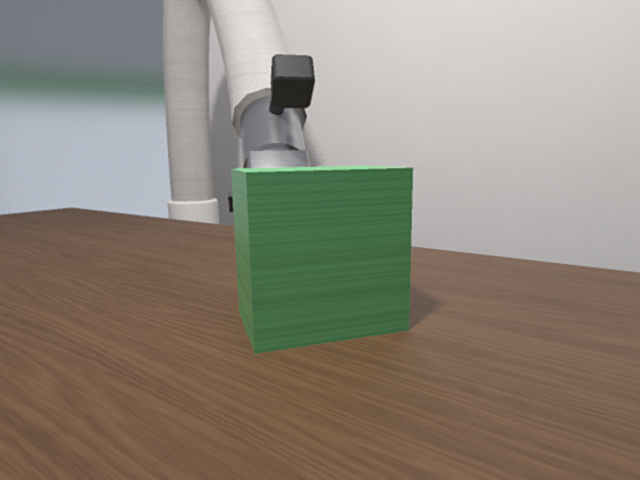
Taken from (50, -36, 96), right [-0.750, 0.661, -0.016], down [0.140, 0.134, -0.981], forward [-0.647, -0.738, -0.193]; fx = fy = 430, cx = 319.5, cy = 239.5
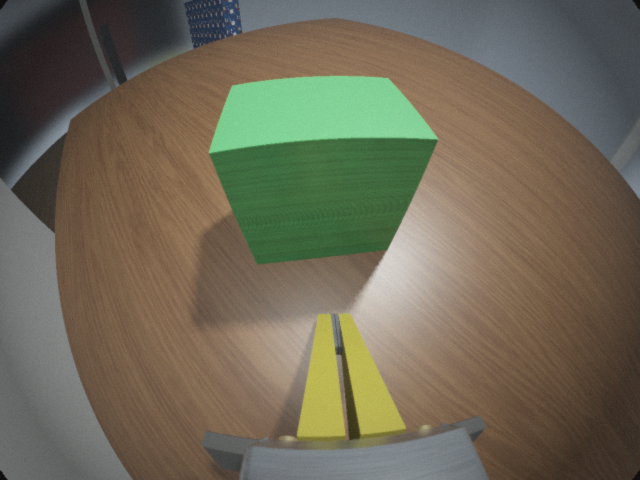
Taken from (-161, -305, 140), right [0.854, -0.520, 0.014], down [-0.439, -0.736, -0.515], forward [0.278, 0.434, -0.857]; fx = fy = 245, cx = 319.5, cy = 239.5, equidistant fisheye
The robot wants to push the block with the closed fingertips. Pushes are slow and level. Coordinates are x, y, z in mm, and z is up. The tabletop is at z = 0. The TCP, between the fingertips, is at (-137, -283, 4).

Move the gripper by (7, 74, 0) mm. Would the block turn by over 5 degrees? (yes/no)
yes

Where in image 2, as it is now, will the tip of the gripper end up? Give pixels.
(284, 219)

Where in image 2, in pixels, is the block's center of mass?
(318, 172)

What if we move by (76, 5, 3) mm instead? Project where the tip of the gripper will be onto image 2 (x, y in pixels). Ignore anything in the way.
(426, 246)

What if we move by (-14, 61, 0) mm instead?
(264, 247)

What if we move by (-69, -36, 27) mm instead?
(245, 444)

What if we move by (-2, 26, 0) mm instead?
(307, 282)
